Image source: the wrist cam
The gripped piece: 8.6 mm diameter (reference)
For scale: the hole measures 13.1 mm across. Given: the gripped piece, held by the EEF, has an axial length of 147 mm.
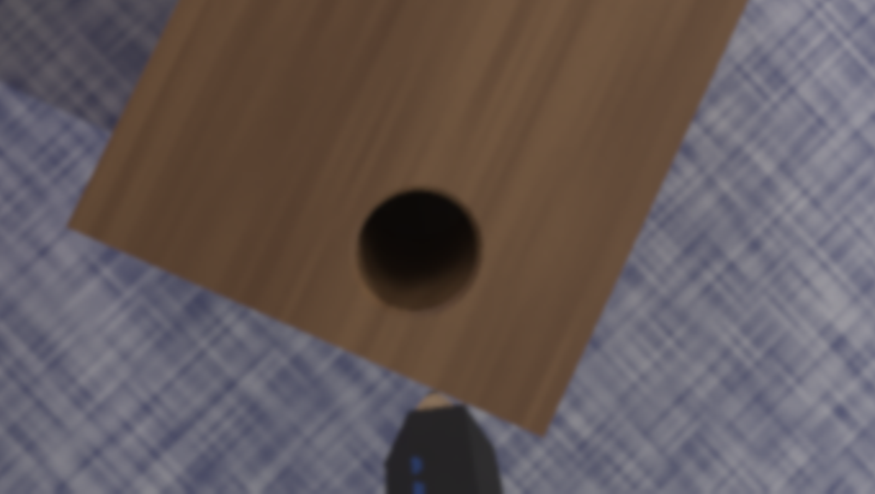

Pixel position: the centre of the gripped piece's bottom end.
(432, 395)
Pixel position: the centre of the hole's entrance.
(416, 251)
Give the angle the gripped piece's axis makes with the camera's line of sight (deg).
17°
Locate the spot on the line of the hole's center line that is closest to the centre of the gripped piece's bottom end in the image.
(411, 365)
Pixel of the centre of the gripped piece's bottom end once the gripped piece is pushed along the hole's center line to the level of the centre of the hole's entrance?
(433, 275)
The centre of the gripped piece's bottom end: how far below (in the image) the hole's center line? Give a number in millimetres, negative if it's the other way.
+2.6
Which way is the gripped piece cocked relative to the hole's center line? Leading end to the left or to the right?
left
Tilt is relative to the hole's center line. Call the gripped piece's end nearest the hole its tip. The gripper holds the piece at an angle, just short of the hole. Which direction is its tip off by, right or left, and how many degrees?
Left, 2 degrees
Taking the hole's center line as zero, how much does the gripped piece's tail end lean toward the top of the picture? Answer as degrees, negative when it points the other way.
0
